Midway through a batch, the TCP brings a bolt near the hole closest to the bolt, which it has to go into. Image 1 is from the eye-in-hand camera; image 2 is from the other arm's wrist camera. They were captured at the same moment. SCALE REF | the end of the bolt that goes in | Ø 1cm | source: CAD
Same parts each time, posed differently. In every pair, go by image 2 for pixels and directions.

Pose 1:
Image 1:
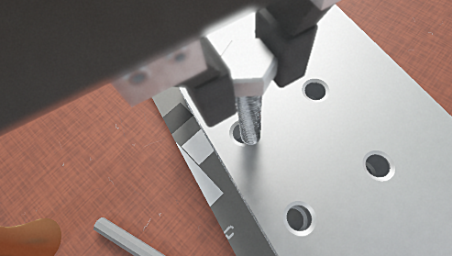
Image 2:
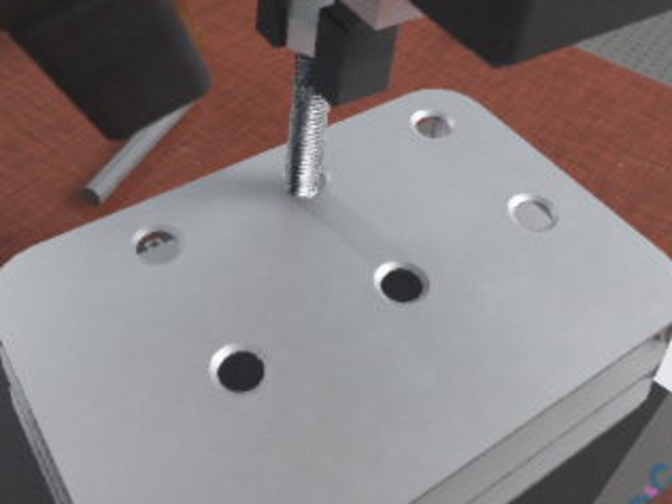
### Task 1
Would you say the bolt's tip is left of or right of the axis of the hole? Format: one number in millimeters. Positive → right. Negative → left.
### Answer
-1.7

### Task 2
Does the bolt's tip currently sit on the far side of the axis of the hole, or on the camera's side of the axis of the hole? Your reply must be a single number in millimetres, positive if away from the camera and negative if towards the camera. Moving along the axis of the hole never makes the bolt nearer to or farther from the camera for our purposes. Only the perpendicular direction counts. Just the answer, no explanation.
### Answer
-3.6
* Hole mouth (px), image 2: [307, 179]

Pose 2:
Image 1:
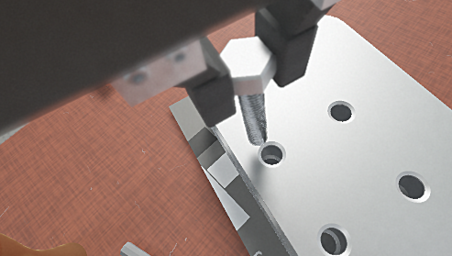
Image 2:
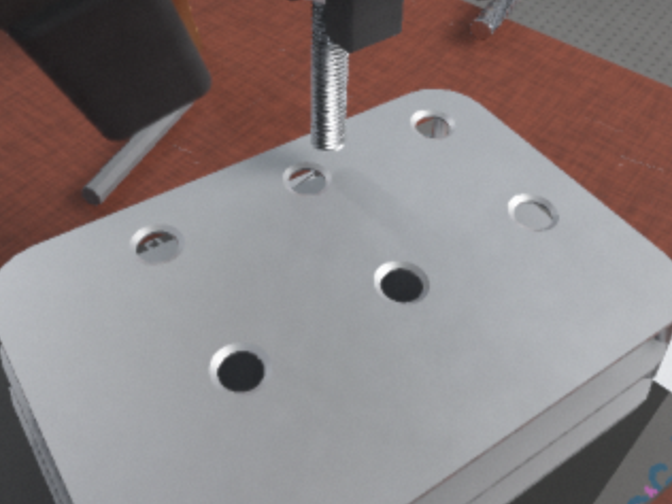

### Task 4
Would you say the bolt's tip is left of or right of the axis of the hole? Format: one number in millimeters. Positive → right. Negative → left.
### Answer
5.3

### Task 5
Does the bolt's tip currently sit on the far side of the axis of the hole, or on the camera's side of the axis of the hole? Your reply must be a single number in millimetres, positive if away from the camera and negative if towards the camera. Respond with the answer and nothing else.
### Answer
7.0
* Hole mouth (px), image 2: [307, 179]
